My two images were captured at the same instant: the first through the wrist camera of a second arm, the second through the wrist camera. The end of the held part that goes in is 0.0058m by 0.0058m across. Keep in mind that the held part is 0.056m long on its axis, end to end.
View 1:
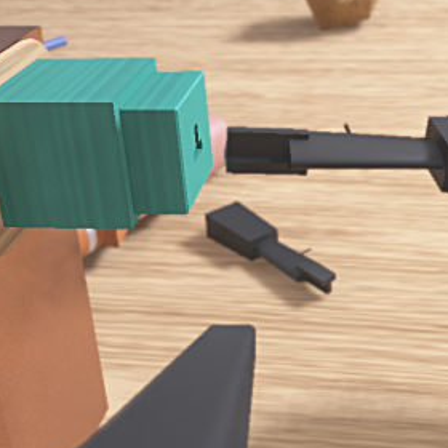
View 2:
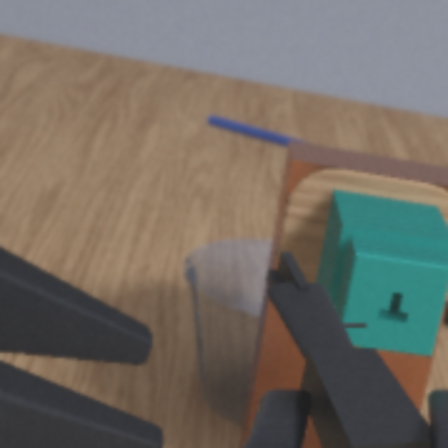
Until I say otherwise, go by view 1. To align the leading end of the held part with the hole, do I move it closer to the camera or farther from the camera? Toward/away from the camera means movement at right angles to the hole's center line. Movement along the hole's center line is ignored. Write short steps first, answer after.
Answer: View 1: tip at (226, 146), hole at (197, 140)
View 2: tip at (282, 264), hole at (394, 307)
Let g be the gap along the axis, d the offset away from view 1's camera, and s the offset downward in view 1
s ≈ 1.0 mm
In view 1 it looks 4.2 mm out along the axis: 0.97 g + 0.26 d = 4.2
In view 2 it looks -16.8 mm across the axis (right is positive): 0.61 d - 0.79 s = -16.8
Solving: g = 11.4 mm, d = -26.2 mm
Final answer: farther

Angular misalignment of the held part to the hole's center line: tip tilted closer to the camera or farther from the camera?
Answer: closer

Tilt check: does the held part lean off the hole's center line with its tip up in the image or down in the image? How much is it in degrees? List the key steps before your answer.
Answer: Tip at (226, 146)
30 mm back along its center line: (423, 152)
If it were straight, that would be at (434, 148)
The difference has a component of 4.9 px down in the image
At about 6.84 px/mm, that's 4.9 / 6.84 = 0.7 mm
Its tail end leans asin(0.7 / 30) = 1° that way, so its tip points up in the image
Final answer: up, 1°

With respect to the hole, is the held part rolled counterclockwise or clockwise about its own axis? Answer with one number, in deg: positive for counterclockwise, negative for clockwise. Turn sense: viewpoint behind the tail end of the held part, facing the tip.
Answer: 1

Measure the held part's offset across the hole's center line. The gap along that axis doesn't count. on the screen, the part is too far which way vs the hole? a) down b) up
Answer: a

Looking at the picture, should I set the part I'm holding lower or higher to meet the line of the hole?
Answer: higher

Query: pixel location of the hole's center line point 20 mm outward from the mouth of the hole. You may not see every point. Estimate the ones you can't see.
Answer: (307, 141)

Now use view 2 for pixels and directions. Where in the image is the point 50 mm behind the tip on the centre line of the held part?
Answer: (376, 441)

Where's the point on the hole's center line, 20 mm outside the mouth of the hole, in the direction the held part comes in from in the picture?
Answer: (409, 351)

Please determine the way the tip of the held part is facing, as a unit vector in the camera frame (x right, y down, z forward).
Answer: [-0.35, -0.60, 0.72]

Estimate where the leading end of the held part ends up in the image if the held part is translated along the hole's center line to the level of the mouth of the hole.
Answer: (280, 243)

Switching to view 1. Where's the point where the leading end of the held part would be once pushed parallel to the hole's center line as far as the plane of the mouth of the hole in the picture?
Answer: (150, 146)

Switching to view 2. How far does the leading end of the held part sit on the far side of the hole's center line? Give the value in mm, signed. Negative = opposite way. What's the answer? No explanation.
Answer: -18.2

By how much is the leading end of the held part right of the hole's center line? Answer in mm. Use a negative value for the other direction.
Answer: -18.8

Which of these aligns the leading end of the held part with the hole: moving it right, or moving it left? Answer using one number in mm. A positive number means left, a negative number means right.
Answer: -18.8
